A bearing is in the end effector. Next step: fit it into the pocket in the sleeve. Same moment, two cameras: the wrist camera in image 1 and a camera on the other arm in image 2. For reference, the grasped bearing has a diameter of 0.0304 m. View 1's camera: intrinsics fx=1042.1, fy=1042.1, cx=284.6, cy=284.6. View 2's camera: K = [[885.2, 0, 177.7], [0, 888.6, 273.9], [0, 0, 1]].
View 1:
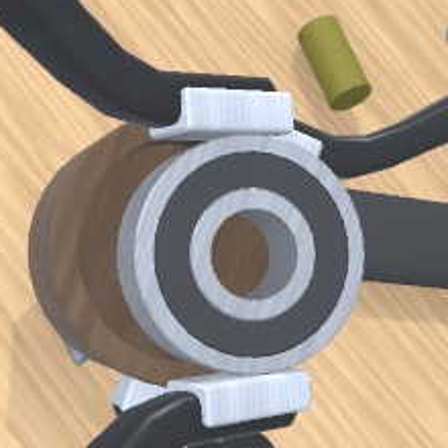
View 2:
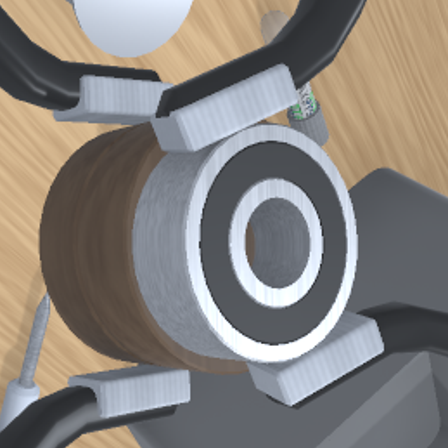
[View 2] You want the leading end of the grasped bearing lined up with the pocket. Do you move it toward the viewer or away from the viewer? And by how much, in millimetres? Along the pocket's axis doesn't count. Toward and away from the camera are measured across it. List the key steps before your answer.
View 2: leading end at x=224, y=245, pocket at x=235, y=240
View 1: leading end at x=228, y=256, pocket at x=191, y=249
Let g be the gap along the axis, d the offset away from view 2's camera, and s the offset downward in view 2
s ≈ 0.6 mm
In view 2 it looks -1.5 mm out along the axis: 0.66 g + 0.75 d = -1.5
In view 1 it looks 4.9 mm out along the axis: 0.27 g - 0.87 d + 0.42 s = 4.9
Solving: g = 2.8 mm, d = -4.5 mm
Final answer: away, 4.5 mm
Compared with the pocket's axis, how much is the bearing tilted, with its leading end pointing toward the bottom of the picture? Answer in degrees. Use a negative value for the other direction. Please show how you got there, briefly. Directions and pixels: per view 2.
Leading end at x=224, y=245
10 mm back along its center line: x=275, y=243
If it were straight, that would be at x=275, y=243
The difference has a component of 0.0 px toward the bottom of the picture
At about 7.89 px/mm, that's 0.0 / 7.89 = 0.0 mm
Its back end leans asin(0.0 / 10) = 0° that way
Final answer: 0
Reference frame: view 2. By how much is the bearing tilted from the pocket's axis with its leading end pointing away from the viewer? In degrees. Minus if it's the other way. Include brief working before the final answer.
If it were straight, the bearing would be seen about 40° from end-on
It's seen about 40° from end-on
Its back end leans 40 - 40 = 0°
Final answer: 0
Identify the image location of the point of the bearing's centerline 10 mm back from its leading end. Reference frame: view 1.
x=253, y=254
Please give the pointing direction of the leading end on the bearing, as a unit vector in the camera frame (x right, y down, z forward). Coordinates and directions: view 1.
[-0.36, -0.01, 0.93]
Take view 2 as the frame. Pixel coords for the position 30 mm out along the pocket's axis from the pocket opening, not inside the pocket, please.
x=407, y=231
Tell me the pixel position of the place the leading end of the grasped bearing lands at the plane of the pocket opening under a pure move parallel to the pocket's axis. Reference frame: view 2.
x=211, y=246
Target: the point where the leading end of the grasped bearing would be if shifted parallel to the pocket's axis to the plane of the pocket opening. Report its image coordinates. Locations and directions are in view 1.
x=222, y=256
